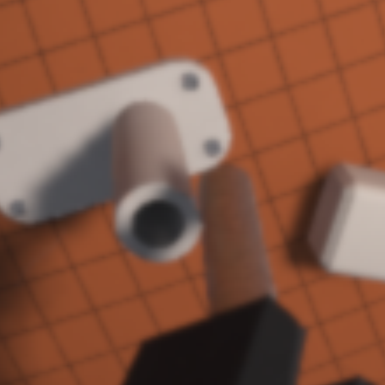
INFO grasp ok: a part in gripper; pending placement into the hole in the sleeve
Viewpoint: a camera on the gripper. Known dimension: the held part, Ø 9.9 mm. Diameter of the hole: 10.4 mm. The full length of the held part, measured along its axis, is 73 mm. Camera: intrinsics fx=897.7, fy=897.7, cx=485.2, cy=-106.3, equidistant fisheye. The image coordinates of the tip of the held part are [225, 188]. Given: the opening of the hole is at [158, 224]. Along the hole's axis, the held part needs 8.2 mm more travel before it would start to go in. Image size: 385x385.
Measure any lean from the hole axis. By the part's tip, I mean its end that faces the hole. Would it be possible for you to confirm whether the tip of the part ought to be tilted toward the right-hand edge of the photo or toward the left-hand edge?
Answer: It ought to be tilted toward the left-hand edge.
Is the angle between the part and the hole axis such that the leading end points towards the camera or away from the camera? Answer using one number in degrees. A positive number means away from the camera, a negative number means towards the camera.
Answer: -4
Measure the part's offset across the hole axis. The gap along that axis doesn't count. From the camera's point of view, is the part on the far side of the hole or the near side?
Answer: The near side
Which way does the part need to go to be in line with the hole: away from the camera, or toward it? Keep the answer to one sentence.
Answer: It needs to go away from the camera.
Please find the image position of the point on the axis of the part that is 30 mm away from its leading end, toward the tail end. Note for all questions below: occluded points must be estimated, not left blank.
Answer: [239, 283]
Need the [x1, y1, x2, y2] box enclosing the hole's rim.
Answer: [130, 199, 185, 249]
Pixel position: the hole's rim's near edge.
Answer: [151, 199]
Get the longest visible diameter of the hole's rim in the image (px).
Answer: 55 px
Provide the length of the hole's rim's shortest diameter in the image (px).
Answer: 49 px
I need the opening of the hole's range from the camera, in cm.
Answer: 17.3 cm
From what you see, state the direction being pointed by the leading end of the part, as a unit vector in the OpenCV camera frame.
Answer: [-0.32, -0.17, 0.93]
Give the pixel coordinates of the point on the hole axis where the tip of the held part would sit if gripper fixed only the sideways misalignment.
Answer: [161, 244]
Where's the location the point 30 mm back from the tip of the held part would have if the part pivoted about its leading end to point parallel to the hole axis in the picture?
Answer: [253, 266]
